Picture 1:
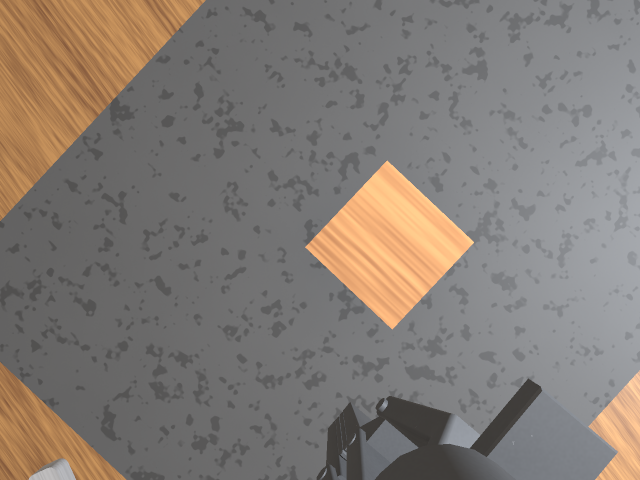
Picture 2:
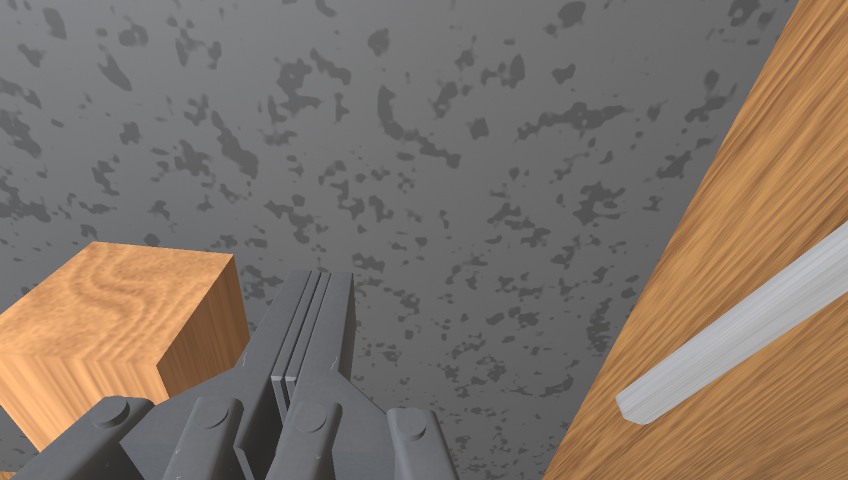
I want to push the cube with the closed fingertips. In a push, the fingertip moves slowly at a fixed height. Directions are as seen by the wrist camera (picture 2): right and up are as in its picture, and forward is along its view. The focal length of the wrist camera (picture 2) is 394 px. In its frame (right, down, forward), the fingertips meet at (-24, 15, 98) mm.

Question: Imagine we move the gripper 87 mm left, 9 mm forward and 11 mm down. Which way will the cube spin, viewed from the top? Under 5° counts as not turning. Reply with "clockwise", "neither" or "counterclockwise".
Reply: counterclockwise

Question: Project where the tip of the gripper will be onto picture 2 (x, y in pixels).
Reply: (8, 336)
